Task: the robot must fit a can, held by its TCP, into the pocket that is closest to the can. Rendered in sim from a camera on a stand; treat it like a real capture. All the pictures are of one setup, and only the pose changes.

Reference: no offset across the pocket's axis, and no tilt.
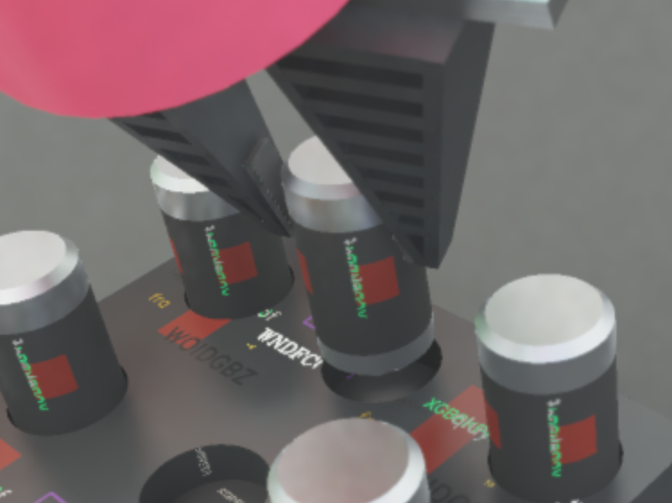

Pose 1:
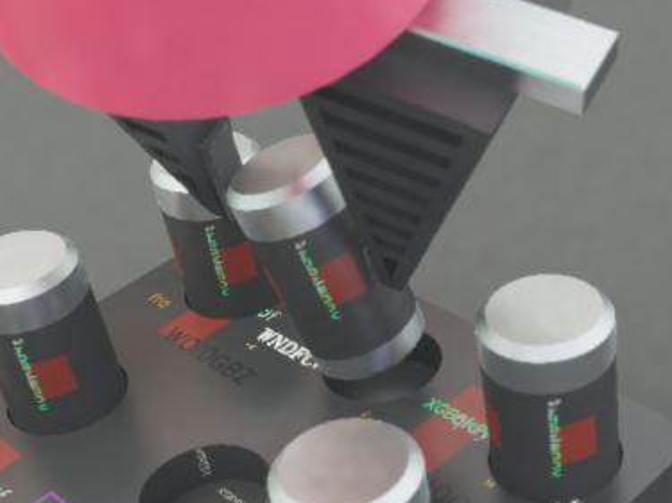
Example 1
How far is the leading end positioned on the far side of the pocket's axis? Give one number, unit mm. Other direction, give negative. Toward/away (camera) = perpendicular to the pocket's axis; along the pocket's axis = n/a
-1.8
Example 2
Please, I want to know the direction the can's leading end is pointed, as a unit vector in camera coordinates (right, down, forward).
[0.34, 0.74, 0.58]
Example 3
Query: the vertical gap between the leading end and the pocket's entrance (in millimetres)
5.9 mm

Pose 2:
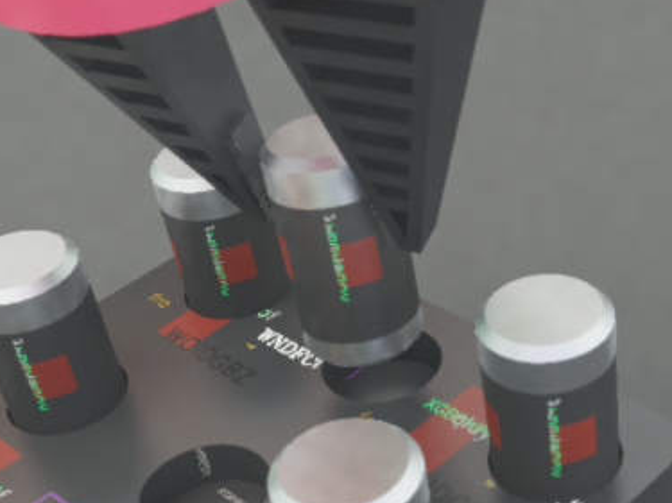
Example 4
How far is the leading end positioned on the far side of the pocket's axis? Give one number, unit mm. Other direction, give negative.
-4.4
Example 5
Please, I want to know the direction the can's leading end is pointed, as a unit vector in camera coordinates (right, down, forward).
[0.13, 0.81, 0.58]
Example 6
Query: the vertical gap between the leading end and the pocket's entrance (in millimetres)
10.6 mm

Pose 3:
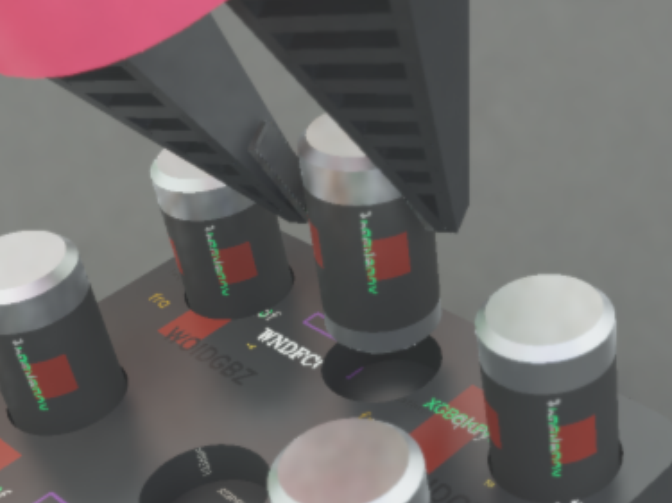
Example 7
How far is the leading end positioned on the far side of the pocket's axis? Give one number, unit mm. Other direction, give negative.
2.5
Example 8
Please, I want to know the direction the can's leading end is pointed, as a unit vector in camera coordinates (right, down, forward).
[0.05, 0.76, 0.64]
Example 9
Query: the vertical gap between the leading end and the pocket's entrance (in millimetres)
8.6 mm

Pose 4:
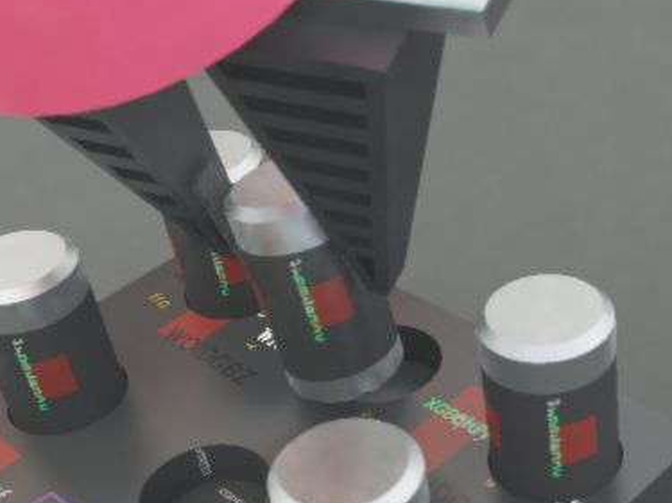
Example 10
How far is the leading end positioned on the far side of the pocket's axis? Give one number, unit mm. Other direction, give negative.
-4.8
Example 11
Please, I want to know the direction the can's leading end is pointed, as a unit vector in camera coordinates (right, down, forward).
[0.21, 0.78, 0.58]
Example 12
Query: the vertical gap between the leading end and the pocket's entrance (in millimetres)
2.9 mm

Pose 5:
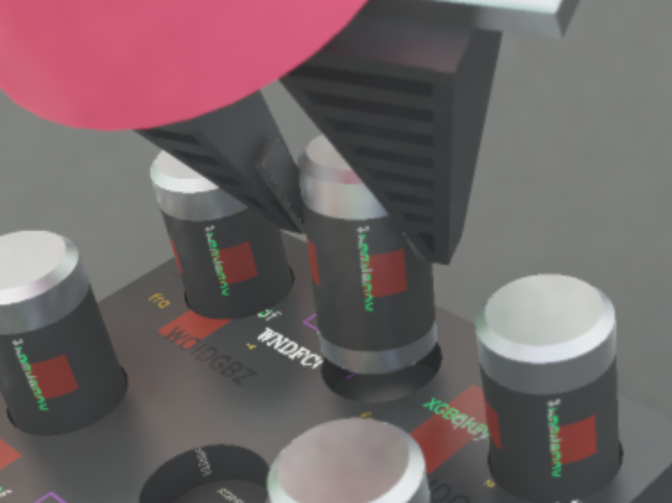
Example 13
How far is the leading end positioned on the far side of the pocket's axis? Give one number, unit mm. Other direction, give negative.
-0.5
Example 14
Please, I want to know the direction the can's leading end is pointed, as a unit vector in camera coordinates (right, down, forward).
[0.03, 0.82, 0.57]
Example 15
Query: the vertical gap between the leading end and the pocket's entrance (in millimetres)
4.7 mm

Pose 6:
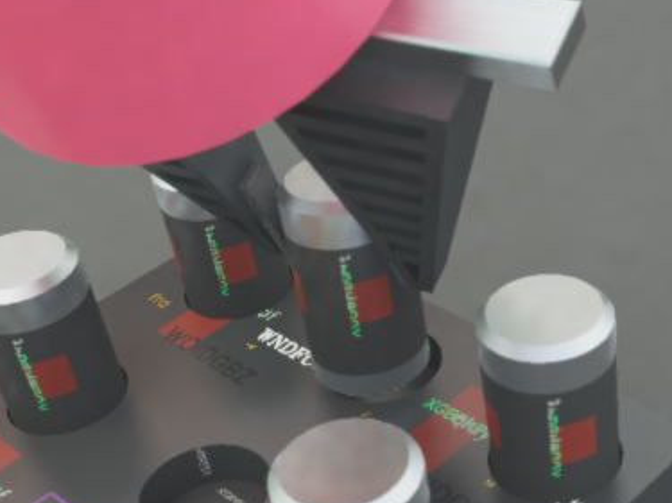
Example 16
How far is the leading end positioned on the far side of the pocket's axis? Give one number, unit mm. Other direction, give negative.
-2.6
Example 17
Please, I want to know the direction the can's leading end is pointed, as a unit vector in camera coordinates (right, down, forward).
[0.10, 0.79, 0.61]
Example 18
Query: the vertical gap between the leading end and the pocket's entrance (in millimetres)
1.3 mm

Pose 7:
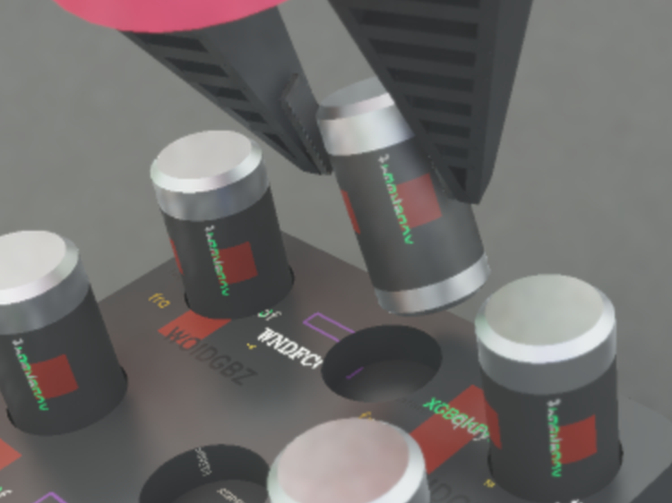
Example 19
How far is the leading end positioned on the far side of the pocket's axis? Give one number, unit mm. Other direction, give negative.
6.3
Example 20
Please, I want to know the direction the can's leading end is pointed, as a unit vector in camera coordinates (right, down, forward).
[0.27, 0.86, 0.43]
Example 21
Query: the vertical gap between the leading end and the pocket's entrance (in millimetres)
11.3 mm
